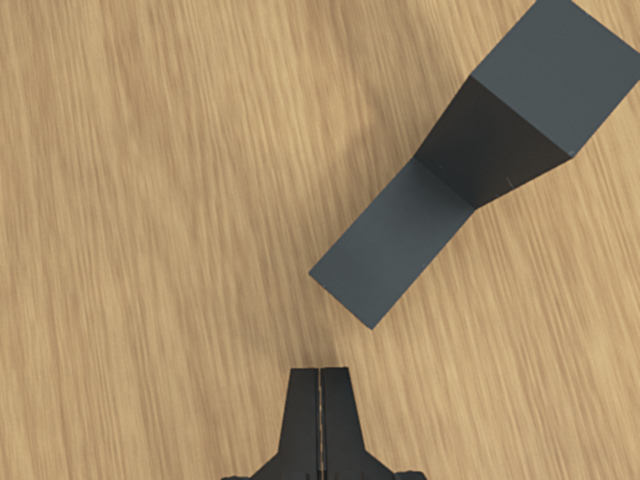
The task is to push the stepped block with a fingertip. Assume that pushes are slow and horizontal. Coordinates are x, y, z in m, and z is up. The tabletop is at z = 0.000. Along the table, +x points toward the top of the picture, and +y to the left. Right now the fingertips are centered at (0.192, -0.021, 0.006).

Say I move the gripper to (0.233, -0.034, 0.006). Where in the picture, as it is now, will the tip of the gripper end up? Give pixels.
(358, 258)

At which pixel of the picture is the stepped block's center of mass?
(458, 169)

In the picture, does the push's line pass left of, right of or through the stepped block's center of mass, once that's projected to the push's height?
Left of it

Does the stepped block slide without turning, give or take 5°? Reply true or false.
false

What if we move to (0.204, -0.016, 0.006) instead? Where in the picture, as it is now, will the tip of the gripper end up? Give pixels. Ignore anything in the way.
(305, 342)

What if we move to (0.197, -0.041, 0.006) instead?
(380, 365)
